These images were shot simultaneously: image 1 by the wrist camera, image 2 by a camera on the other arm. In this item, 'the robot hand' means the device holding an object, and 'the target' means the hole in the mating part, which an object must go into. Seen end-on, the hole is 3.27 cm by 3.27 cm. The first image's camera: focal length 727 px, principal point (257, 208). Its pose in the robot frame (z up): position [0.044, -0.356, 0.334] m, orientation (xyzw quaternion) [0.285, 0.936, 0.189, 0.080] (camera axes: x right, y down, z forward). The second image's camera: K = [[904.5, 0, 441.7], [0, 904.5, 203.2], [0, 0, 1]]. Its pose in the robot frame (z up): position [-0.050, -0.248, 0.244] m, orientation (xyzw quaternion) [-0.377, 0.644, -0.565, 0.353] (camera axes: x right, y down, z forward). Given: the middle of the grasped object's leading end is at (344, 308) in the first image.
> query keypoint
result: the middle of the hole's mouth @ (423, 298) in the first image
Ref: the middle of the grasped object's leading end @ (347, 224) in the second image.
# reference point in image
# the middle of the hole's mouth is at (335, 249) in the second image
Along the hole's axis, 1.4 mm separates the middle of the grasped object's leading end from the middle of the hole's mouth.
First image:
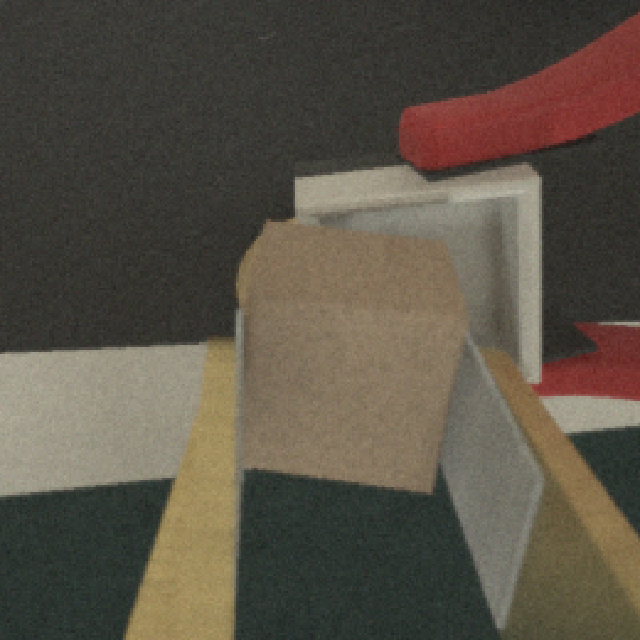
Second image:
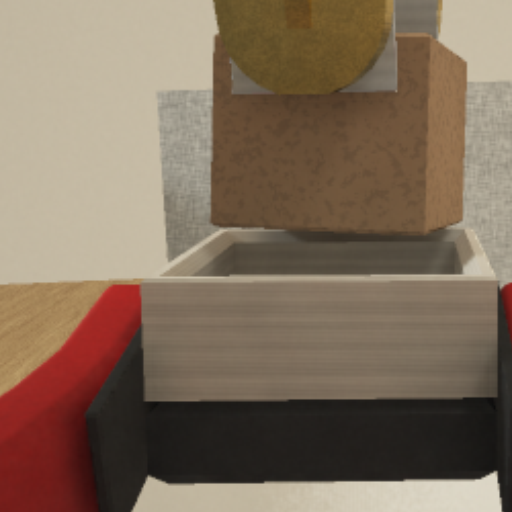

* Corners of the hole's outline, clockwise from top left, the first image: (317, 222), (520, 198), (523, 370), (337, 387)
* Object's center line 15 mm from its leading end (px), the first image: (343, 355)
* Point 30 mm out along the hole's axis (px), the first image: (461, 409)
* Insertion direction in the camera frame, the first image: [0.05, -0.37, 0.93]
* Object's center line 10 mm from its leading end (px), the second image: (349, 155)
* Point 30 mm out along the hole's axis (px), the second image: (331, 15)
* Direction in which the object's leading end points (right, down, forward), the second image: [-0.03, 1.00, 0.04]
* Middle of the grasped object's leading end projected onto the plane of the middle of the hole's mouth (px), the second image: (347, 234)
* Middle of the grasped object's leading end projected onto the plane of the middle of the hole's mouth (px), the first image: (343, 303)

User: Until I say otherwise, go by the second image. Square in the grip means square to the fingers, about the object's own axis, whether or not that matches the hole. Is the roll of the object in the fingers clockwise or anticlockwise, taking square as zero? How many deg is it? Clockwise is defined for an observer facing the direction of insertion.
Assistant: 1° clockwise

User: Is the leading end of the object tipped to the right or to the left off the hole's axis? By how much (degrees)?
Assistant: 2° left

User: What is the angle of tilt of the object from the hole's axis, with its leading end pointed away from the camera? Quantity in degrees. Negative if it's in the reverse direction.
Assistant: -4

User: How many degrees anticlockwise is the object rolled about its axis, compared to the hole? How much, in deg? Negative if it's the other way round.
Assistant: -13

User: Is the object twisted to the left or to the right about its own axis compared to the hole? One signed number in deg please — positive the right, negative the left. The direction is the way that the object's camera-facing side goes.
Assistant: -13

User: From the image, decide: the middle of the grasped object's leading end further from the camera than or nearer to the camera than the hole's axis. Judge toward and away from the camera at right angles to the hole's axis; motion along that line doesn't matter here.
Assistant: Further

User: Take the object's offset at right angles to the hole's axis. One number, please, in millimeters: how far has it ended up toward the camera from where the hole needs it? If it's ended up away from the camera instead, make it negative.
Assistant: -13.4 mm

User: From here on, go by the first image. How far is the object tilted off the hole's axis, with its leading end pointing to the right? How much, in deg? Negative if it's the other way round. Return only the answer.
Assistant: 4
